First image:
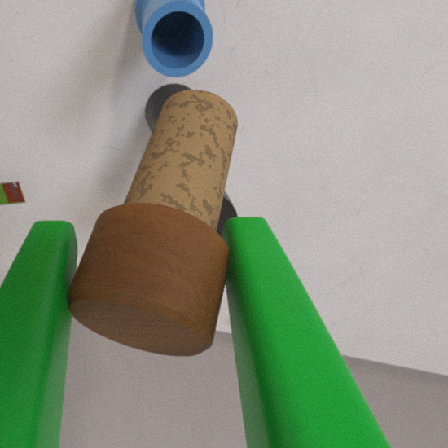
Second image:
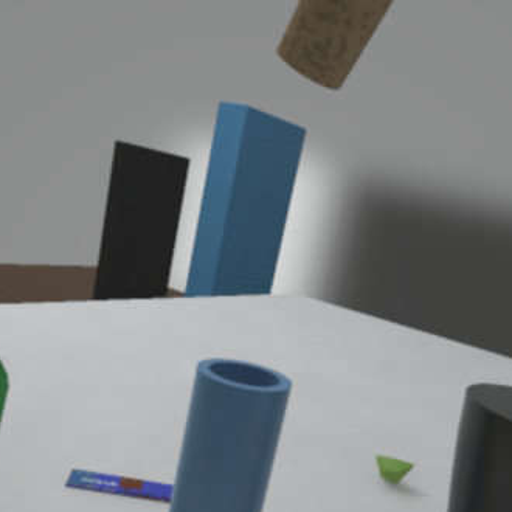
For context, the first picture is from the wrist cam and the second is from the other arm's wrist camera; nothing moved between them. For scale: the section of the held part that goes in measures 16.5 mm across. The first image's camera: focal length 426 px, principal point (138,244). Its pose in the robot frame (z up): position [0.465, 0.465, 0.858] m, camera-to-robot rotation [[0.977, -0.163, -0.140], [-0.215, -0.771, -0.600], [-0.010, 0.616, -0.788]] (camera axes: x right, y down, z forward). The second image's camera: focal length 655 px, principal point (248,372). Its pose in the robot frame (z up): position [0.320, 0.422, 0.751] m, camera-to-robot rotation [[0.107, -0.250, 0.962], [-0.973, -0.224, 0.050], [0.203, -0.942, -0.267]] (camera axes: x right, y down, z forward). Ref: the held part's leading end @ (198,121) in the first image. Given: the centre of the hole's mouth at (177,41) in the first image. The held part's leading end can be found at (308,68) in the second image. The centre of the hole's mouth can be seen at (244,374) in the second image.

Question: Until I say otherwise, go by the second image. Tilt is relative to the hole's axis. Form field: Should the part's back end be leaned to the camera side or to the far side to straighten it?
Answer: The back end should be leaned 22° to the far side.
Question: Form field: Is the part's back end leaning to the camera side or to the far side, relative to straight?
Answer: The back end leans 22° to the camera side.
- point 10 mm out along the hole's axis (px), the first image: (179,48)
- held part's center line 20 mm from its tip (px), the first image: (174,201)
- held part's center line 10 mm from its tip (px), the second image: (334,21)
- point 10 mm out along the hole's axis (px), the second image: (253,333)
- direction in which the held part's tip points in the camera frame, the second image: [-0.45, 0.67, 0.59]
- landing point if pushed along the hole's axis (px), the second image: (243,373)
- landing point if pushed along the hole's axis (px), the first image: (177,40)
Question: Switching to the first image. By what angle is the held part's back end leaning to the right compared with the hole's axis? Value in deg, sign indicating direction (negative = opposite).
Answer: -16
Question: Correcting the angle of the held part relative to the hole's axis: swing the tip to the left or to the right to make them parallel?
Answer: left
